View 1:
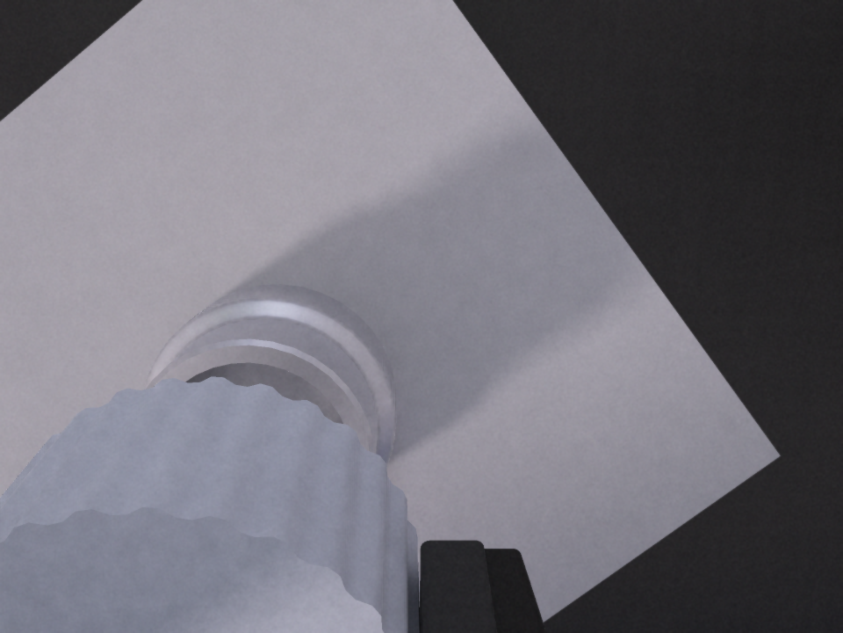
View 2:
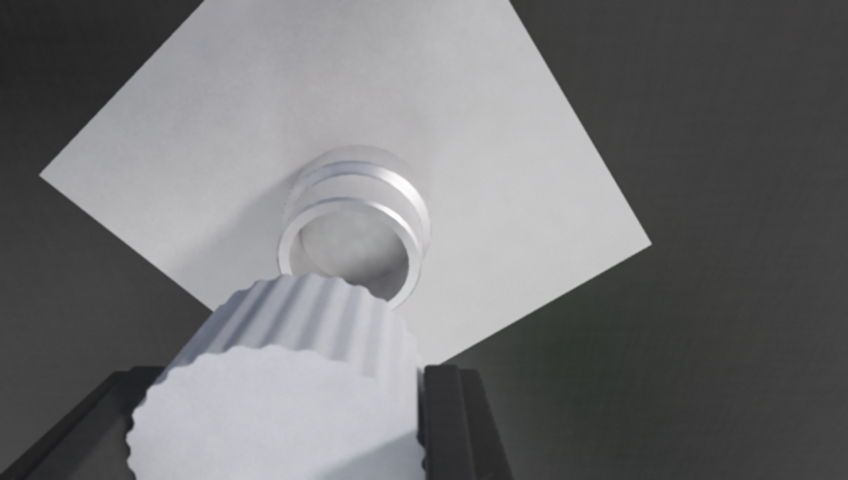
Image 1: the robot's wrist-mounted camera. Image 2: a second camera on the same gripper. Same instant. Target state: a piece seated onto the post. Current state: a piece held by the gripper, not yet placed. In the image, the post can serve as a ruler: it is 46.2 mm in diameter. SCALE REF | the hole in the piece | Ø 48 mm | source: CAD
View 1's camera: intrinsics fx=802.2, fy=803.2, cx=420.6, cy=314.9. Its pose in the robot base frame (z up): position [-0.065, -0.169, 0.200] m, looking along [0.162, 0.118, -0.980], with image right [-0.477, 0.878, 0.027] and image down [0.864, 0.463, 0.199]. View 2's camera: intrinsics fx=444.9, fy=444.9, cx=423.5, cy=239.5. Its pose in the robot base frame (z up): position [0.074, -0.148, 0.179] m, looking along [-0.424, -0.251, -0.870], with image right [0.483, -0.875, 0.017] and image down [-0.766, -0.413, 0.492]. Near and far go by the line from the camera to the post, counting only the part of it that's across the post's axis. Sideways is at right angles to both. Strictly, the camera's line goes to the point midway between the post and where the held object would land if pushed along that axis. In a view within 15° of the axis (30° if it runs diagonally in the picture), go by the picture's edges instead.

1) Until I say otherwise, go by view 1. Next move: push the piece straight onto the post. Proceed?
Not yet. Tilt the piece's back end 4 degrees to the left and 8 degrees nearer to the camera, pivoting on its leading end. Shift the piece 1.9 mm to the left and 4.7 mm further from the camera. Then slide it straight on.
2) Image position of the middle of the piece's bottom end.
(218, 559)
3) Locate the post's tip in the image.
(249, 462)
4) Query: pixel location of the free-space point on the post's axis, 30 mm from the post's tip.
(212, 538)
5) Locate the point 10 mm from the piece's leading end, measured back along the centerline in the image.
(200, 611)
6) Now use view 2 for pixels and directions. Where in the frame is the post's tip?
(349, 264)
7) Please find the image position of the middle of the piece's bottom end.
(311, 373)
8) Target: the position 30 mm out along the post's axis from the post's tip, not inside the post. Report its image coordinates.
(334, 327)
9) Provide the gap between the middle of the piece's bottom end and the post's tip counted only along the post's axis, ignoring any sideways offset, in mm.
42.6 mm
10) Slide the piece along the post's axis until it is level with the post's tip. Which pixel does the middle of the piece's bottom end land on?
(338, 273)
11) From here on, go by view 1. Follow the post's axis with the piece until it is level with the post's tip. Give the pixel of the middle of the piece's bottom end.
(269, 444)
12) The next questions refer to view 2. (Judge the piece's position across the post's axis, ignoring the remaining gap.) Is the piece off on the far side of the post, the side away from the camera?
Yes
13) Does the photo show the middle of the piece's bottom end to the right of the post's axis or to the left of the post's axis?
left
